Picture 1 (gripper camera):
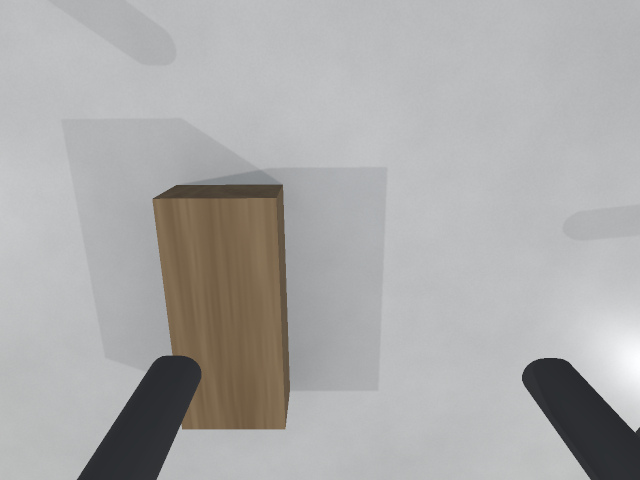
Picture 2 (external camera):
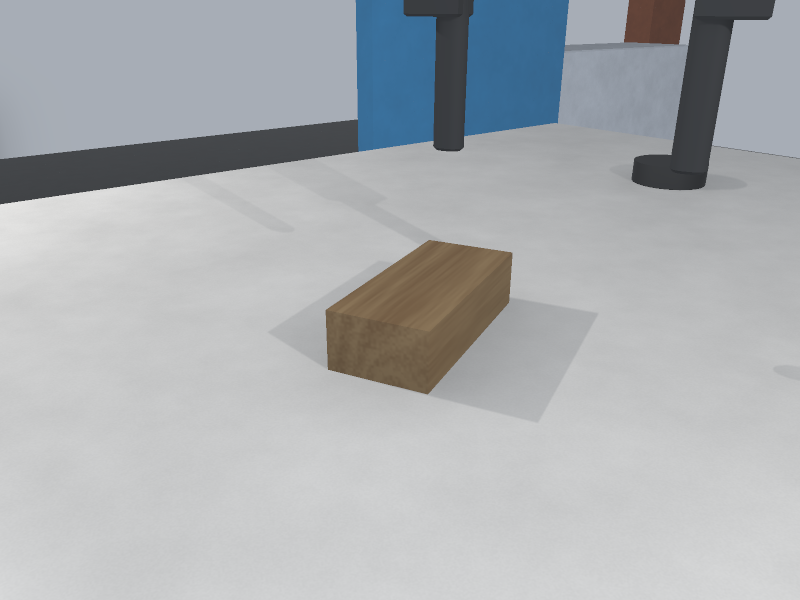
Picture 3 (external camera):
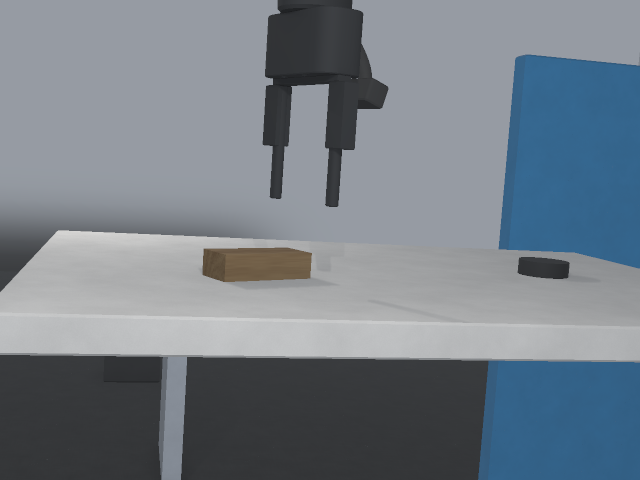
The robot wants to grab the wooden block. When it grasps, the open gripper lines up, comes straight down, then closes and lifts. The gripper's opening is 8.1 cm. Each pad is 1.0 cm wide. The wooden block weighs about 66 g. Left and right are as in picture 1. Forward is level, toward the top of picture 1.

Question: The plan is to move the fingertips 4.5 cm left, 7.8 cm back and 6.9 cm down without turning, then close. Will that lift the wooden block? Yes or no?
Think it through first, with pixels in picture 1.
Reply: Open fingertips: [160, 425] and [335, 426]
Their height above the table: 0.9 cm
Way in: clear.
Between the pads: nothing. They close 0.7 cm to the side of it.
Answer: No
